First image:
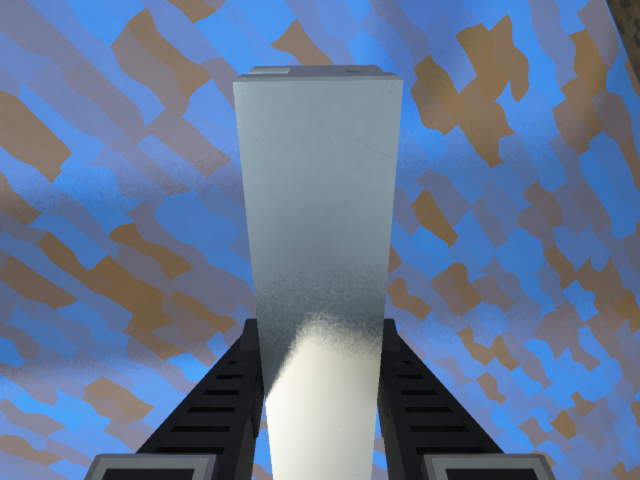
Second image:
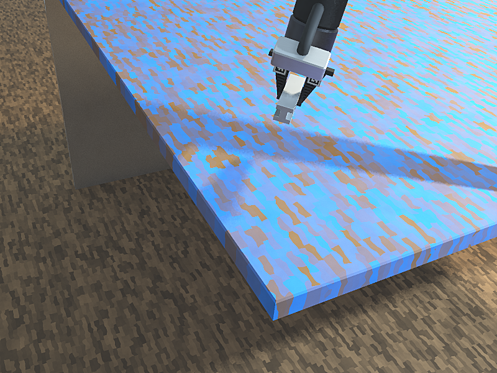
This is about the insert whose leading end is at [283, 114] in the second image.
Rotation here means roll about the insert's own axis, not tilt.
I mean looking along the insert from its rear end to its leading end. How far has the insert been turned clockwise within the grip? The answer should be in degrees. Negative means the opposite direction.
2
